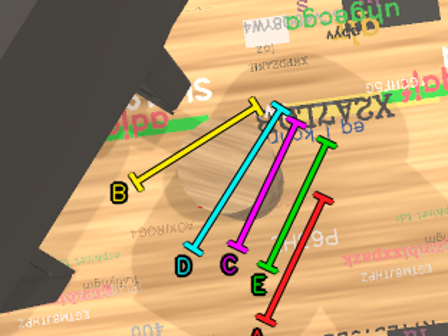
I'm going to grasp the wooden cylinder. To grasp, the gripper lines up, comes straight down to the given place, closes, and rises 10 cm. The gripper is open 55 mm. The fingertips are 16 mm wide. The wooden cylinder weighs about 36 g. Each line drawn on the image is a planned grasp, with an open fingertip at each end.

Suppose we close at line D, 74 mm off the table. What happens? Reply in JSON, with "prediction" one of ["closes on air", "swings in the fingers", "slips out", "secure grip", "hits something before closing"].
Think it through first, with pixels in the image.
Open fingertips: (193, 248) and (280, 108)
Way in: clear.
Between the pads: nothing. They close 4 mm short of it.
Answer: {"prediction": "closes on air"}
